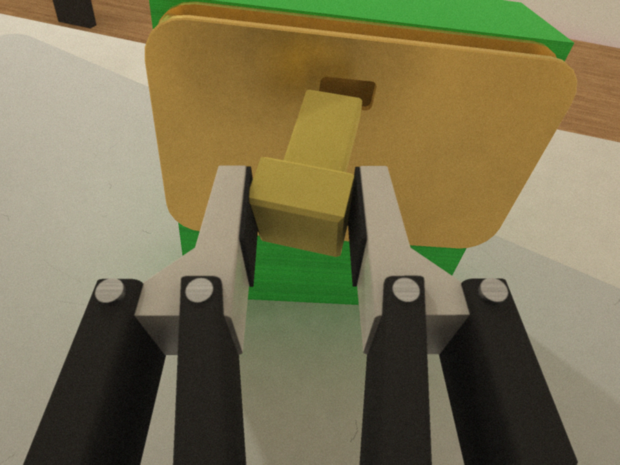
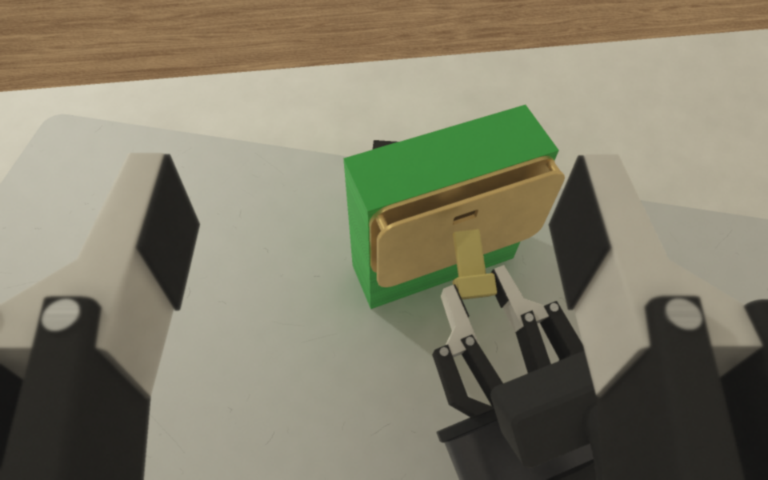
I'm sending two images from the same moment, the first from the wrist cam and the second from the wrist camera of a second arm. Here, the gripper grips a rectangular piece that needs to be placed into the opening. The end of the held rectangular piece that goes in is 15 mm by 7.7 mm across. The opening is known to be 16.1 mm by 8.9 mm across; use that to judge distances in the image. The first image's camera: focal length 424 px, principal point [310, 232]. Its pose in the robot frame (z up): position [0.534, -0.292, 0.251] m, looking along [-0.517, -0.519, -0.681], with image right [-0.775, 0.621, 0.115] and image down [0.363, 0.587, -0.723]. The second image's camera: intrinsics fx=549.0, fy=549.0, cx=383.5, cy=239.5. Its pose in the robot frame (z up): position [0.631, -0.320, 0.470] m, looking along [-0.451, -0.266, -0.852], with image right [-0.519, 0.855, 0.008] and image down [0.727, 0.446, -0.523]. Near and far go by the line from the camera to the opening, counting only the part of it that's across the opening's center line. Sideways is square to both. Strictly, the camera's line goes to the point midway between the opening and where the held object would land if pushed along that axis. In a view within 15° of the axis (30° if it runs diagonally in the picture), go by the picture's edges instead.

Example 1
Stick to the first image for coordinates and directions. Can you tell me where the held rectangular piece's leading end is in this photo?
[333, 104]
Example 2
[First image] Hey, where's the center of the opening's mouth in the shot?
[346, 94]
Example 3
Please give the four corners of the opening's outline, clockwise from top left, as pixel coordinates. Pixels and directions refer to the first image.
[321, 76], [377, 82], [371, 111], [316, 105]
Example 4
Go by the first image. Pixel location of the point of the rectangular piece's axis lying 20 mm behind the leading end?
[315, 165]
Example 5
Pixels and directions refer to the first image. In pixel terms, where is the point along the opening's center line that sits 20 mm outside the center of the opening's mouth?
[353, 129]
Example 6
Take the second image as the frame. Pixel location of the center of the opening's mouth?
[465, 217]
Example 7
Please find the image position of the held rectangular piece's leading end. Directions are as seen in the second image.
[465, 231]
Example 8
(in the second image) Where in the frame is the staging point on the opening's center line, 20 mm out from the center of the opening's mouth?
[480, 244]
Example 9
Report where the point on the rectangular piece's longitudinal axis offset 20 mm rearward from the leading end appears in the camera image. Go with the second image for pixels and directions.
[470, 265]
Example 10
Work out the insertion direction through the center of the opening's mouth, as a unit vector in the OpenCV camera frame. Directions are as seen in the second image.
[-0.37, -0.79, 0.48]
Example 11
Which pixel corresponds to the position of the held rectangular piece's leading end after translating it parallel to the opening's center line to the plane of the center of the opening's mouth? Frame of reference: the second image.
[458, 218]
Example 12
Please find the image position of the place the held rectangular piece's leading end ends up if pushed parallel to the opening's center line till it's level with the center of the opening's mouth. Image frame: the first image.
[331, 87]
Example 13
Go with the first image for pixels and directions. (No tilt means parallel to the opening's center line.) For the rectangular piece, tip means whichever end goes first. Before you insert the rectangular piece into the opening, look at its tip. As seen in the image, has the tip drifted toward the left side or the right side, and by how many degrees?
The right side, 19 degrees
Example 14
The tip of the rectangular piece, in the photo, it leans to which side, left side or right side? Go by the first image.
right
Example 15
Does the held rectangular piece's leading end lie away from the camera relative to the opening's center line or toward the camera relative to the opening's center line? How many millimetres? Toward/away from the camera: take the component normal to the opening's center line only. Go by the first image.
toward, 2.8 mm
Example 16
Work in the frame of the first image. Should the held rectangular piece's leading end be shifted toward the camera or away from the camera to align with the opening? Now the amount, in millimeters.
away, 2.8 mm
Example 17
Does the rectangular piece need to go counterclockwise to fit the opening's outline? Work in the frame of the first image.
No
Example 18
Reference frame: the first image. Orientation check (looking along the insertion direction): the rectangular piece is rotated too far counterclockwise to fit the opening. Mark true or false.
True
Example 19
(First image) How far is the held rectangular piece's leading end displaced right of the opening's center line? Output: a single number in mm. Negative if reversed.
-4.0
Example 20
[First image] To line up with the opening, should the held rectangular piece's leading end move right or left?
right
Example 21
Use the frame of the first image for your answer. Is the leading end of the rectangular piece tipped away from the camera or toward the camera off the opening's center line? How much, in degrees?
toward, 18°
